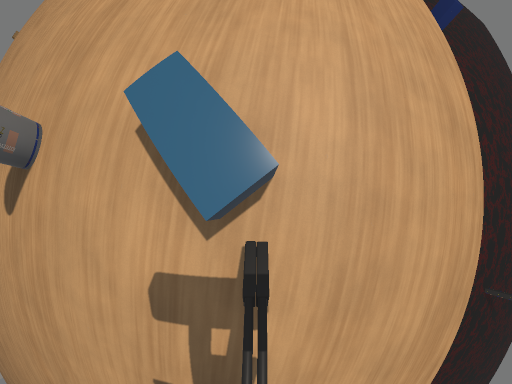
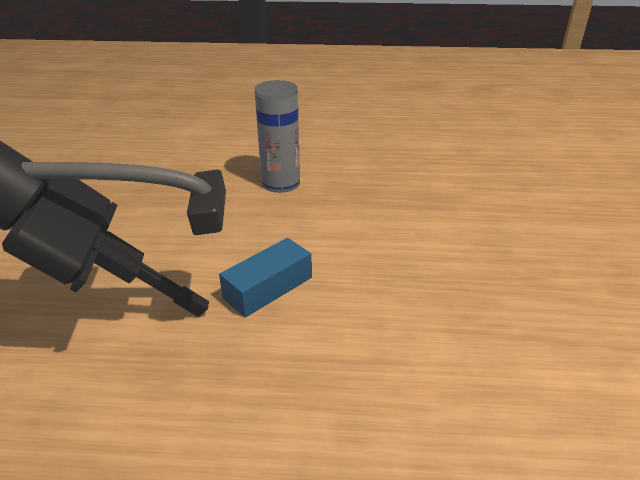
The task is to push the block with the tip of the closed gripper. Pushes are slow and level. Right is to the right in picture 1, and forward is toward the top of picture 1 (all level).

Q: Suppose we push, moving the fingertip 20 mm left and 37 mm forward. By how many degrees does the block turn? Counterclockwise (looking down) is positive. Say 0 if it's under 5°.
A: 0

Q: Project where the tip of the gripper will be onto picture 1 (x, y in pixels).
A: (221, 182)

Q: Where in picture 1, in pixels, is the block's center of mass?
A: (195, 130)
